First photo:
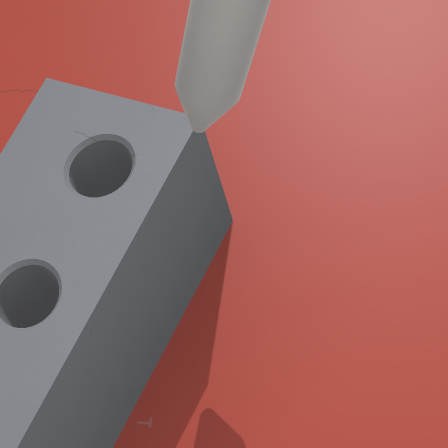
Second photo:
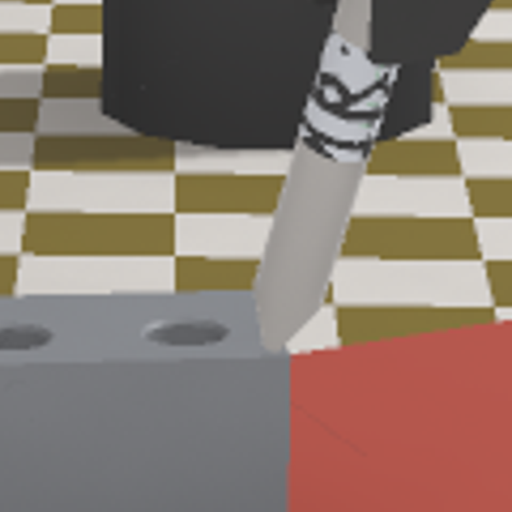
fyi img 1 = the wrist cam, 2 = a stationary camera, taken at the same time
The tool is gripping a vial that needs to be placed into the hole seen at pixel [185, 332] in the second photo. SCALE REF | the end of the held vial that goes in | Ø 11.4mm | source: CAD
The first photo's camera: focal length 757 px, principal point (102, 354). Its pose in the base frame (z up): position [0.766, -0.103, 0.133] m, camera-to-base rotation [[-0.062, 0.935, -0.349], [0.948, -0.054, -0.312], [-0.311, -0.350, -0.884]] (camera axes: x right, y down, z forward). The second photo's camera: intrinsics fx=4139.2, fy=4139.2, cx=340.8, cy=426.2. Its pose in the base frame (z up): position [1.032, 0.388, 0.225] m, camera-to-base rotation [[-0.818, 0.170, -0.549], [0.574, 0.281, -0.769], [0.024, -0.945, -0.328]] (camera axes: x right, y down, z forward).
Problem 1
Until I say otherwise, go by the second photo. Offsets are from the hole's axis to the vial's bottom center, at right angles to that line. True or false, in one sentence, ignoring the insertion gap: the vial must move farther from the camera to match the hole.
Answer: True, it must move farther from the camera.
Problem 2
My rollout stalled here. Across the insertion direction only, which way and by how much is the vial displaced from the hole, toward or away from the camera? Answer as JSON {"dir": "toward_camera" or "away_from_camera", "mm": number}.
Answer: {"dir": "toward_camera", "mm": 14.2}
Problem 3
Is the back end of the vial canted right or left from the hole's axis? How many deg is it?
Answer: 13° right
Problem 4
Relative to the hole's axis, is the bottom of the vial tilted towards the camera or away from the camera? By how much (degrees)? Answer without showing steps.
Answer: 16° away
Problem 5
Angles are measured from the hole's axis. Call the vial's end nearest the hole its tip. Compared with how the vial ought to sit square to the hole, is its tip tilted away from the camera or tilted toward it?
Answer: Away from the camera
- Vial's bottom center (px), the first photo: (198, 126)
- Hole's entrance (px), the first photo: (98, 165)
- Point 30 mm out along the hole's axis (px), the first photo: (37, 55)
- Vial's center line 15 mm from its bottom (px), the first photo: (213, 65)
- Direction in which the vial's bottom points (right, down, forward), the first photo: [-0.05, 0.38, 0.92]
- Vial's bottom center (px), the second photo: (271, 346)
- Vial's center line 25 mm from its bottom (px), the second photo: (311, 217)
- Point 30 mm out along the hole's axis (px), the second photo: (187, 153)
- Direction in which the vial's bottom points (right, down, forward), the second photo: [-0.26, 0.79, 0.56]
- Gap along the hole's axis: 2.4 mm
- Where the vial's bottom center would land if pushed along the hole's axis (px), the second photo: (271, 360)
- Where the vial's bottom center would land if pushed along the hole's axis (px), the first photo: (201, 134)
